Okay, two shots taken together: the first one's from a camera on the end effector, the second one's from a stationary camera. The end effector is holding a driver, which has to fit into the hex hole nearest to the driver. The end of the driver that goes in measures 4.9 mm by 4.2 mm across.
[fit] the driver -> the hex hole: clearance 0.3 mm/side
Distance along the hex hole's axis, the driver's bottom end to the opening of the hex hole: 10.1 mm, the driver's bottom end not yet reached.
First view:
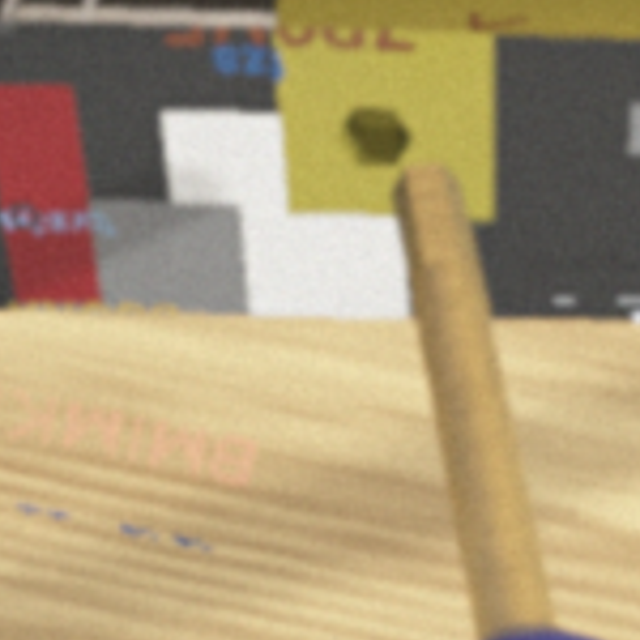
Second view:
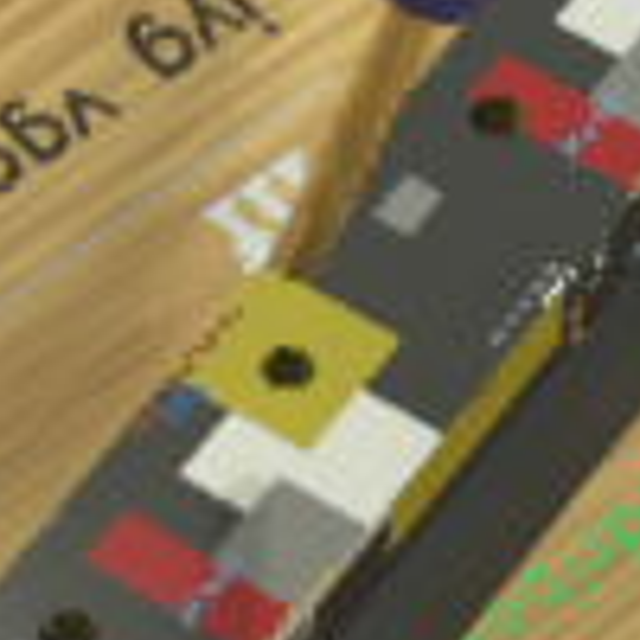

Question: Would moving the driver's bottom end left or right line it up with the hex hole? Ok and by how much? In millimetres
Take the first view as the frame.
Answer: 4 mm left

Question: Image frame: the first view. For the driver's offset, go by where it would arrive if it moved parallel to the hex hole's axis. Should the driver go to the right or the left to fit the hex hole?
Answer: It should go to the left.

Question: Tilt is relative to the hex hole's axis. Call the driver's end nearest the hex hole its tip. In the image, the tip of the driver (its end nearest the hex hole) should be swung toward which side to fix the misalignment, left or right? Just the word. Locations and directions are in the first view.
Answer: right

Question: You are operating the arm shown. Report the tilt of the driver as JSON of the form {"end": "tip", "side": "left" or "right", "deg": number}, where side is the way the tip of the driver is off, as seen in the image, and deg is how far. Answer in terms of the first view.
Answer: {"end": "tip", "side": "left", "deg": 10}

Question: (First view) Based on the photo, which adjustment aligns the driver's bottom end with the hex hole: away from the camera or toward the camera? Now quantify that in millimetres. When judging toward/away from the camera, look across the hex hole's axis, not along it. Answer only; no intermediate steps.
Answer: 2 mm away

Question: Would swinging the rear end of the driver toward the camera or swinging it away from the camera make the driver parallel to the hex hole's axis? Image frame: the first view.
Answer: Toward

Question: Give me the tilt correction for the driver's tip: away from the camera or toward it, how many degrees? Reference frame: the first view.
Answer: Away from the camera, 11°

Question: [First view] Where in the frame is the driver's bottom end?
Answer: (424, 184)

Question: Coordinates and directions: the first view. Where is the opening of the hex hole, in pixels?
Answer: (374, 137)

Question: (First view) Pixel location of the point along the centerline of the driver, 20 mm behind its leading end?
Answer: (468, 396)

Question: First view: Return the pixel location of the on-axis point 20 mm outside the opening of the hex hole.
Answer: (361, 288)

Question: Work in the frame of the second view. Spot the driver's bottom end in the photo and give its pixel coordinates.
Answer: (294, 264)

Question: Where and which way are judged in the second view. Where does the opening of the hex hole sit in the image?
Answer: (287, 369)

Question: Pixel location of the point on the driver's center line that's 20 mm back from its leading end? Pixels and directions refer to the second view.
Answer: (356, 132)

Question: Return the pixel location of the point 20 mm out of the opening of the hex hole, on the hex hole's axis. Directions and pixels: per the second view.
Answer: (291, 240)

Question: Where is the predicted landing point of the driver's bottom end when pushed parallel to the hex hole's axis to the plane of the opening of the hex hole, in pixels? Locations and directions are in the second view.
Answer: (292, 328)

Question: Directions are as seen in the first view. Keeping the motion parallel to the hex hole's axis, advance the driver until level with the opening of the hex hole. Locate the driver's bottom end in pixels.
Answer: (428, 112)
